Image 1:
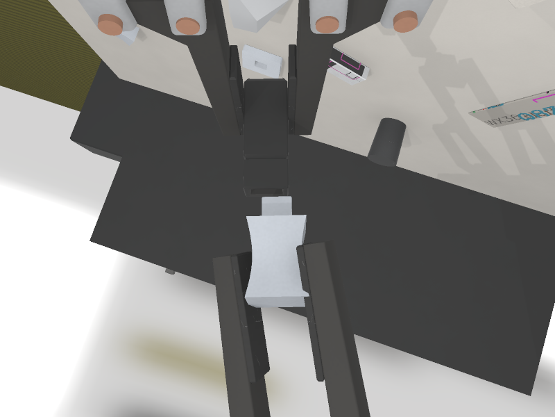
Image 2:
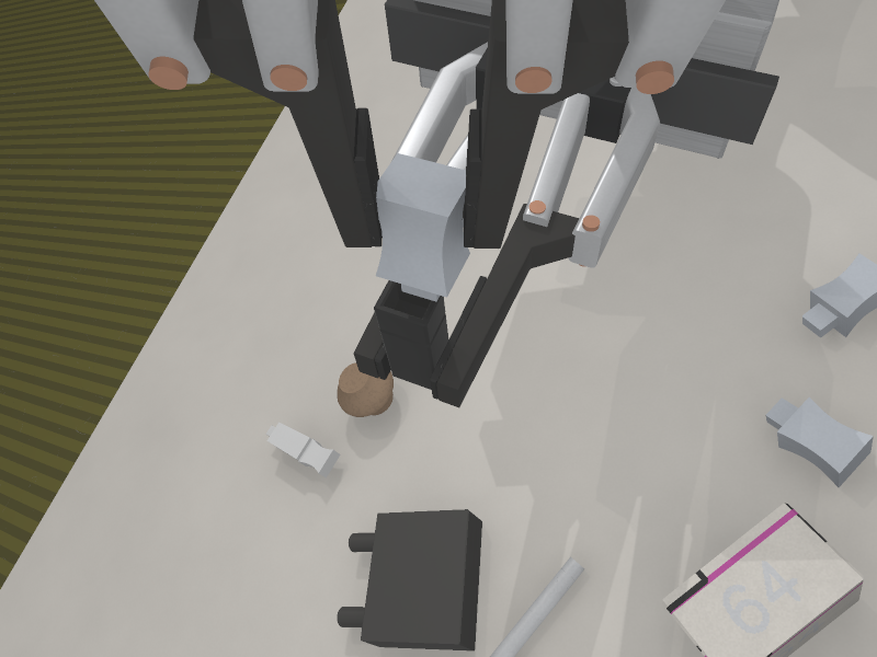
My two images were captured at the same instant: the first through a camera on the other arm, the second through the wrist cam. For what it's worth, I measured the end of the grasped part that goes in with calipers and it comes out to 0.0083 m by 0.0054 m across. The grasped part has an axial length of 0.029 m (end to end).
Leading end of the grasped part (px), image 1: (277, 200)
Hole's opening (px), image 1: (266, 192)
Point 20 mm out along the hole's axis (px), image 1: (266, 261)
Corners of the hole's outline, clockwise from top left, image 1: (249, 189), (282, 189), (282, 195), (250, 195)
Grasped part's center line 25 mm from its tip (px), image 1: (277, 287)
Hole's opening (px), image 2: (408, 299)
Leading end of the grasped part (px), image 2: (424, 288)
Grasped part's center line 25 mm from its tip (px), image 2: (422, 199)
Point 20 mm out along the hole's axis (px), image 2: (397, 244)
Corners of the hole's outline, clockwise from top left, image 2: (395, 281), (433, 293), (421, 317), (382, 304)
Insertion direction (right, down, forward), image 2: [0.07, 0.51, 0.86]
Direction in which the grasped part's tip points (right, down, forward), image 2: [0.00, 0.63, 0.77]
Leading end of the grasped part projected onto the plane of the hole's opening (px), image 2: (425, 295)
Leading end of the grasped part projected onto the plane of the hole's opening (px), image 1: (277, 190)
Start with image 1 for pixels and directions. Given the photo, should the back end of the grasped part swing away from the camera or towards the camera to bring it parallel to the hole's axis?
Away
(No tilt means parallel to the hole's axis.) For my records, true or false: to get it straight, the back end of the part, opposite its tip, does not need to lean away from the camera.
False
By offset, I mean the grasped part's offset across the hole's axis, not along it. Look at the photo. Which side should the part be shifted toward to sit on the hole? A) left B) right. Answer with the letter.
A
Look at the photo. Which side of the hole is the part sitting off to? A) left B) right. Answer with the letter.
B
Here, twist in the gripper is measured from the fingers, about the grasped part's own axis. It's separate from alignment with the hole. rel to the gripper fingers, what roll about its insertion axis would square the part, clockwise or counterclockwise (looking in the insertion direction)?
counterclockwise
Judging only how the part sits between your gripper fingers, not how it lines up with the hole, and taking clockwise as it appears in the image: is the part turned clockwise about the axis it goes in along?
Yes
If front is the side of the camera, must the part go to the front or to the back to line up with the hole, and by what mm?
To the back, 2 mm.
